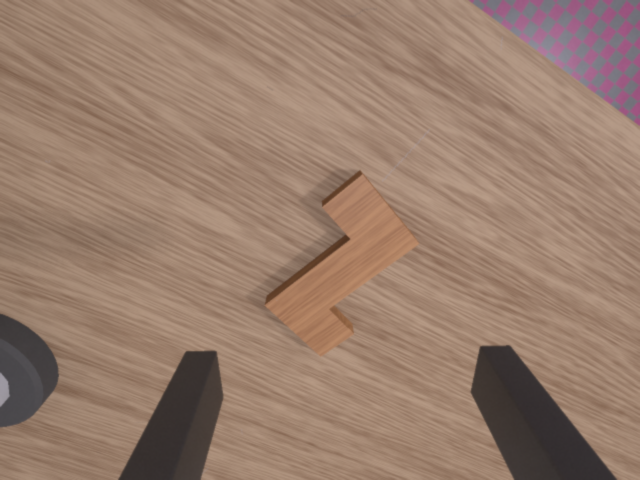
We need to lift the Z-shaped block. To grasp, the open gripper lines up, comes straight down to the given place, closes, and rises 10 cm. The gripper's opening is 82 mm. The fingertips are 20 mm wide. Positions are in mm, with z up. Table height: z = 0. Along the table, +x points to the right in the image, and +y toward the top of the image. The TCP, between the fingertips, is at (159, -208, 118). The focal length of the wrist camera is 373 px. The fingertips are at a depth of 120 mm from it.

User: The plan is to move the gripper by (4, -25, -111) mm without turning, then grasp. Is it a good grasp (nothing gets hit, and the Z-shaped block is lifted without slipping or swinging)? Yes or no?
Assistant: Yes

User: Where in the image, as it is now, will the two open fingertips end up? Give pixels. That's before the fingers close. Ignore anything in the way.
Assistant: (272, 275) and (404, 273)

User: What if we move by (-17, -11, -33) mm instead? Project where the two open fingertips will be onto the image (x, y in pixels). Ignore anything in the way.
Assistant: (200, 336) and (397, 333)

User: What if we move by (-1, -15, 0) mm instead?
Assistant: (222, 408) and (465, 403)

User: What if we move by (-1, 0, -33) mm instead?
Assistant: (237, 314) and (439, 311)

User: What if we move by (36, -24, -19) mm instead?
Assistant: (329, 385) and (535, 381)

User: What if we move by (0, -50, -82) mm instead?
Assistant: (262, 337) and (404, 334)

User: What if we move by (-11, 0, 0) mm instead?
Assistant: (186, 375) and (440, 370)

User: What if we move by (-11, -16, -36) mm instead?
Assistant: (217, 342) and (409, 338)
